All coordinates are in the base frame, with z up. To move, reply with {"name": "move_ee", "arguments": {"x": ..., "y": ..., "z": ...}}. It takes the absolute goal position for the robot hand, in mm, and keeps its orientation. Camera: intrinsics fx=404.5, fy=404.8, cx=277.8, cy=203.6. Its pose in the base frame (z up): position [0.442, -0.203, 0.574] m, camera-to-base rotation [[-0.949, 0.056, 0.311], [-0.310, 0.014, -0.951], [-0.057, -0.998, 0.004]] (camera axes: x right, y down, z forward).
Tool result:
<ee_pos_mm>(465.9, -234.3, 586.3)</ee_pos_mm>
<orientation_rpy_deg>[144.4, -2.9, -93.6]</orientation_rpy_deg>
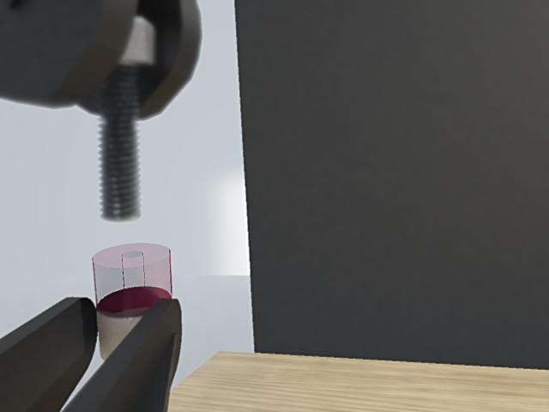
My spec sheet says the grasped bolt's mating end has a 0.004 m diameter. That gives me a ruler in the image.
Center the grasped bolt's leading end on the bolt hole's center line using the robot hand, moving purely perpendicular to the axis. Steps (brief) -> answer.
Now at (465.9, -234.3, 586.3)
Move by (31.3, -41.1, 12.1)
x: 465.9 + 31.3 = 497.2
y: -234.3 - 41.1 = -275.4
z: 586.3 + 12.1 = 598.4
So: {"name": "move_ee", "arguments": {"x": 497.2, "y": -275.4, "z": 598.4}}
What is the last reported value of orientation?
[144.4, -2.9, -93.6]
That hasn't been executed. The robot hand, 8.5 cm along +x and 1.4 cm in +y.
{"name": "move_ee", "arguments": {"x": 550.9, "y": -220.3, "z": 586.3}}
